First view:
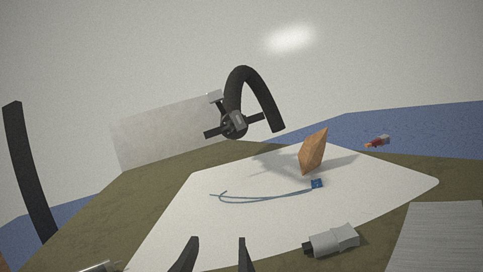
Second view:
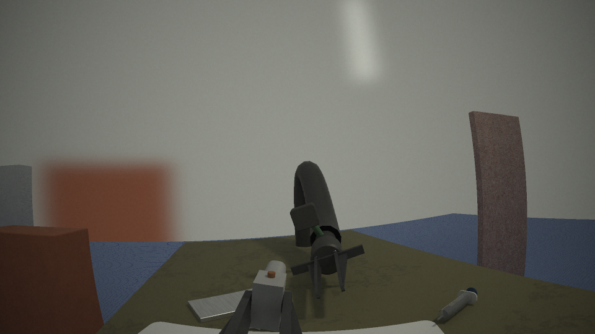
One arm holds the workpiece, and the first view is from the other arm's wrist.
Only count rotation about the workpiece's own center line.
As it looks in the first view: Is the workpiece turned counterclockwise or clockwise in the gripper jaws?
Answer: Counterclockwise
